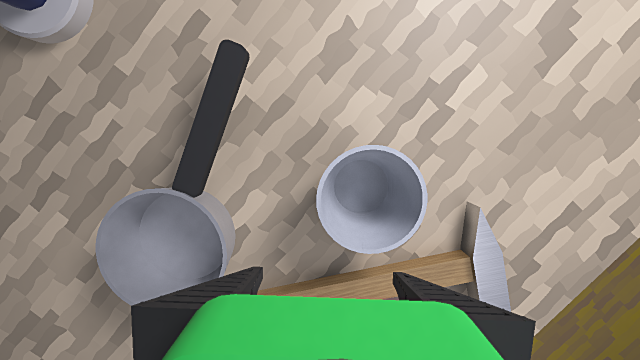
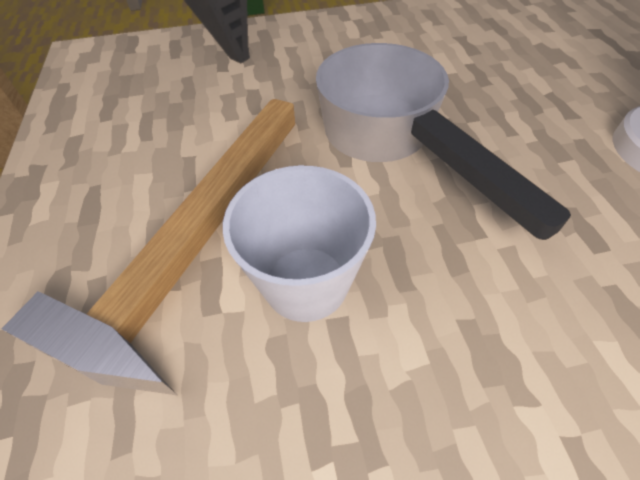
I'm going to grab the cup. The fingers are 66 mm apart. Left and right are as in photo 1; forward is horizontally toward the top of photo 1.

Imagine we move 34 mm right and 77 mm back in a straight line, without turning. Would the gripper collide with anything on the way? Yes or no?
No
